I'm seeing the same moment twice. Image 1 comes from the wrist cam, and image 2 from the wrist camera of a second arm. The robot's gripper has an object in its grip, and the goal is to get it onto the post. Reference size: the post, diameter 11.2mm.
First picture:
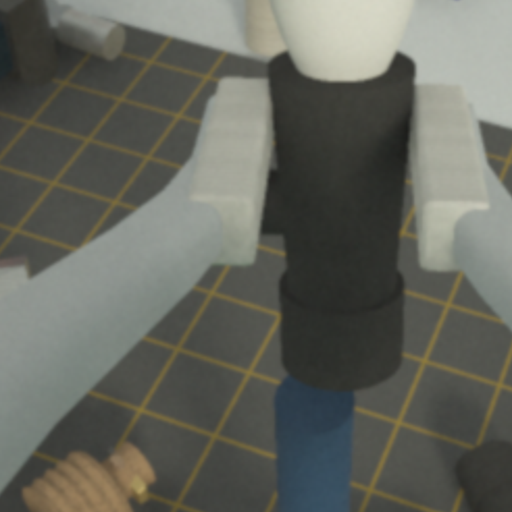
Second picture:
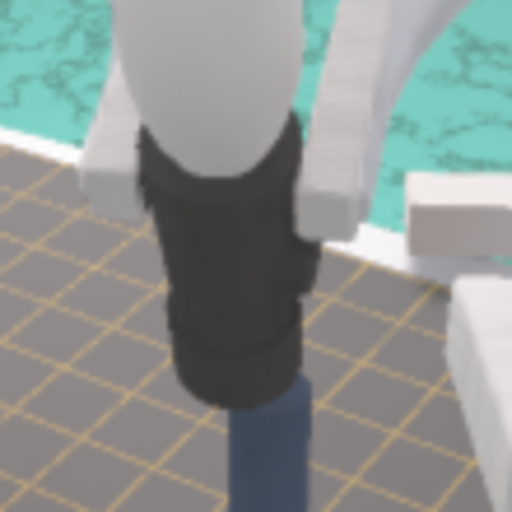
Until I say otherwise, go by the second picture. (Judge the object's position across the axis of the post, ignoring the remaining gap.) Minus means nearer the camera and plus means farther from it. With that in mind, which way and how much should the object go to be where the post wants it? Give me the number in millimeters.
+1.9 mm

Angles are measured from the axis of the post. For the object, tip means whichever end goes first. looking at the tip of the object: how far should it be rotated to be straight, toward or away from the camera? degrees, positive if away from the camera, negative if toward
-20.1°

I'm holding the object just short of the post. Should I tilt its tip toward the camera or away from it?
Toward the camera.

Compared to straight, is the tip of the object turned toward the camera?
No

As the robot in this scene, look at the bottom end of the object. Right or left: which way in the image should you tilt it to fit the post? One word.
left

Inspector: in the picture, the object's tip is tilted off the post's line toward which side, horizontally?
Right

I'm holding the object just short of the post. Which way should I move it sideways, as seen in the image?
Right.
